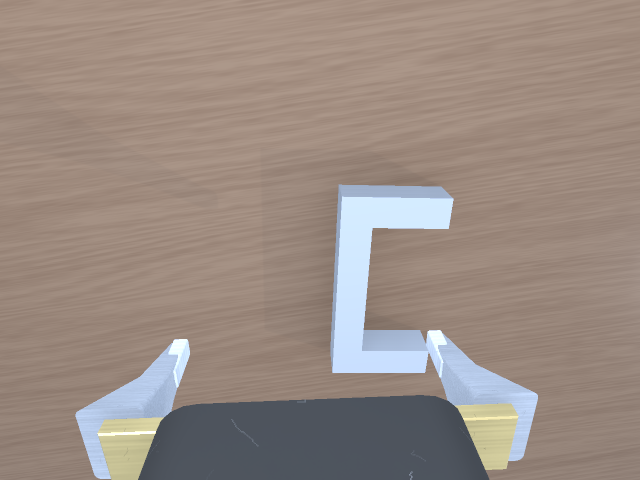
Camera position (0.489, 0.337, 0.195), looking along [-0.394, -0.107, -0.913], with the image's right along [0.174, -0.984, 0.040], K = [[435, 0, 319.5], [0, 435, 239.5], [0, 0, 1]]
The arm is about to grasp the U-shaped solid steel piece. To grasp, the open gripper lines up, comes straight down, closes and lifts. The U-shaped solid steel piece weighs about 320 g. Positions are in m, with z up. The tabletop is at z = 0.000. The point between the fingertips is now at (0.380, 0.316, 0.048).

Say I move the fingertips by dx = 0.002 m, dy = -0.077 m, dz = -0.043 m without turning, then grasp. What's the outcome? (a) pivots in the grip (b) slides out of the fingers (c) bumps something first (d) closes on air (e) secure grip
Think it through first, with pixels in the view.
Open fingertips: (360, 308) and (546, 302)
Their height above the table: 0.005 m
Way in: a finger hits the U-shaped solid steel piece at (362, 329).
Answer: c

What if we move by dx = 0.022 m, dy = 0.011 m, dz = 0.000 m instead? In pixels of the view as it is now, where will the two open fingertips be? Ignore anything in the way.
(163, 296) and (414, 288)

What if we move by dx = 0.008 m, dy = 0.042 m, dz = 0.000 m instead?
(80, 316) and (330, 308)
